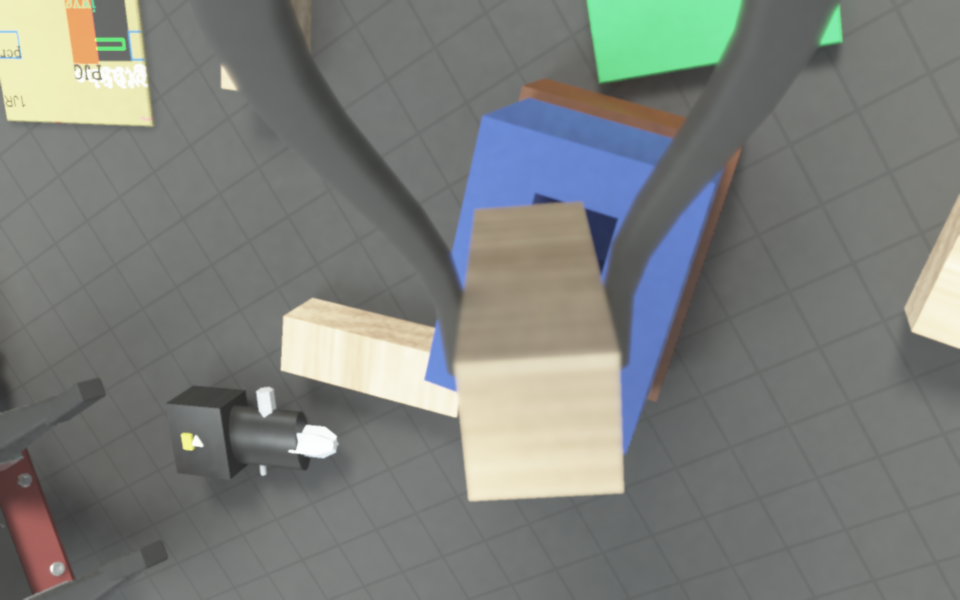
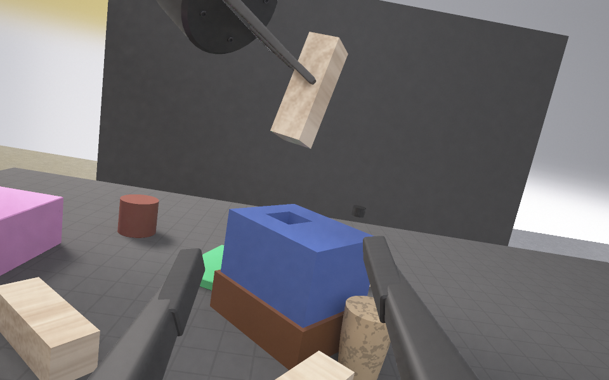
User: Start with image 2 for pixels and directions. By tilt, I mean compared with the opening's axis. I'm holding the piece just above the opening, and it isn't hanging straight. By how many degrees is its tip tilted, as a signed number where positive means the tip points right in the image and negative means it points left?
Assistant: -12°
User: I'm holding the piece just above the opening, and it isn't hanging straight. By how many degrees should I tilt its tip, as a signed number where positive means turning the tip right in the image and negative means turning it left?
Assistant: 12°
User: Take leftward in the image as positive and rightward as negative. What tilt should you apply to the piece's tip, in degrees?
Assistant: -12°
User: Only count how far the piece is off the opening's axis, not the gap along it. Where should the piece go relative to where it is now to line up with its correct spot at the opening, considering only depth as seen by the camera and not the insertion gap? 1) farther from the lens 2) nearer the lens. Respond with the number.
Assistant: 2
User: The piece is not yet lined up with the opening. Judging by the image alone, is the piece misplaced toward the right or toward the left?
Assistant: Toward the left
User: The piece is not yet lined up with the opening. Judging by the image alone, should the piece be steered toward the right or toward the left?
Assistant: Toward the right
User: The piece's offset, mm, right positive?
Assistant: -6.8 mm
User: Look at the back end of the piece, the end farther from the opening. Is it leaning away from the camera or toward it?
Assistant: Away
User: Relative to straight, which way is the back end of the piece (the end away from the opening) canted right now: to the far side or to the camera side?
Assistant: Far side
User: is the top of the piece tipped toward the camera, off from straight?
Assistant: no
